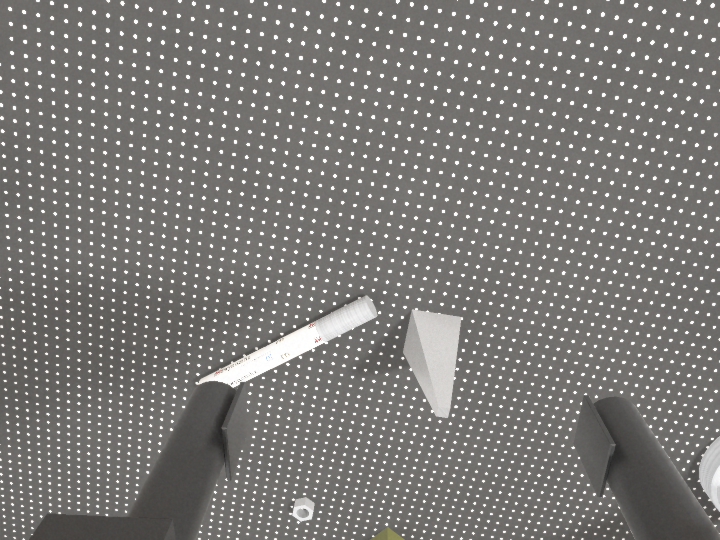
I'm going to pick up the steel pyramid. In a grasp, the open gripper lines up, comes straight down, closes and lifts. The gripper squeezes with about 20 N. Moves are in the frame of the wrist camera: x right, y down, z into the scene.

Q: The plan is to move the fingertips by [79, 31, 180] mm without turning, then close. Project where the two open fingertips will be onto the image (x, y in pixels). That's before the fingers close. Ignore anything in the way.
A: [442, 384] and [594, 390]

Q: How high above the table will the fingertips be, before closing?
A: 66 mm

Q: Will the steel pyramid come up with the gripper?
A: No
